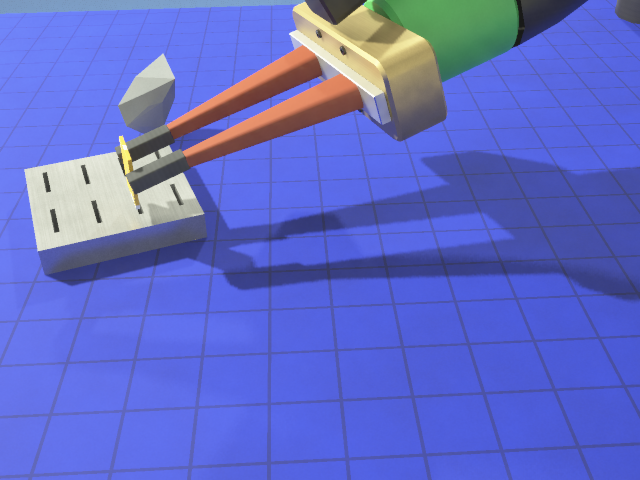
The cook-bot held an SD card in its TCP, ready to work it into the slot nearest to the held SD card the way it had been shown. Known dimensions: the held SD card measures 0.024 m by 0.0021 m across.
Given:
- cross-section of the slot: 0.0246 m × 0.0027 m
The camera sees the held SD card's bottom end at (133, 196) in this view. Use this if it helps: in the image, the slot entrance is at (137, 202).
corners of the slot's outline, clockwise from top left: (130, 192), (135, 191), (144, 213), (139, 214)
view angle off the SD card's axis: 54 deg
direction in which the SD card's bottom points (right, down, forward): [-0.02, 0.76, 0.65]
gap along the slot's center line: 8.1 mm
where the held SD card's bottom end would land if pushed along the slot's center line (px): (136, 209)
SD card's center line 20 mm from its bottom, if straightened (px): (127, 164)
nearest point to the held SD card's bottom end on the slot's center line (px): (135, 190)
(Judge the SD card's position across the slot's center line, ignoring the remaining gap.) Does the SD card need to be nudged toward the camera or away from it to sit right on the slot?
Away from it
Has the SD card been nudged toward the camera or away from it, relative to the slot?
Toward it
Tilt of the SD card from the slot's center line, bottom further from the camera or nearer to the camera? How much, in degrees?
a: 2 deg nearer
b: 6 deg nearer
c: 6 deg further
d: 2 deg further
c
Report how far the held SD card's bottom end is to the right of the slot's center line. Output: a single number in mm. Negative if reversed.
-1.3
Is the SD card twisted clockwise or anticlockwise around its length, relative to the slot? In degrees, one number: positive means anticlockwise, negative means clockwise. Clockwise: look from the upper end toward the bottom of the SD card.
0
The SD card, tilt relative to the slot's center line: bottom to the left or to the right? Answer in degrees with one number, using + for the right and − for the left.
0
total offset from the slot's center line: 6.7 mm
